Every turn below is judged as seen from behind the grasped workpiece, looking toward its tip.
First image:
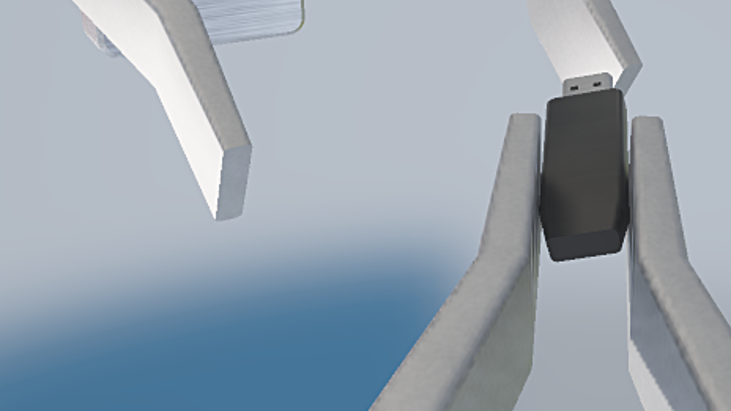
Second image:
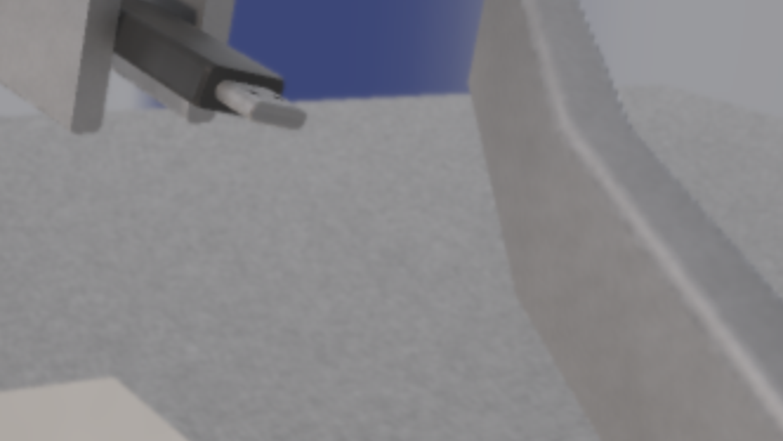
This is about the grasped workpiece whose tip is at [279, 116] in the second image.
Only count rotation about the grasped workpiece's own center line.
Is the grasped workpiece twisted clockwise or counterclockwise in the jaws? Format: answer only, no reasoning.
counterclockwise
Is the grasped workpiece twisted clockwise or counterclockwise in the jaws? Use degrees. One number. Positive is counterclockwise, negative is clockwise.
13
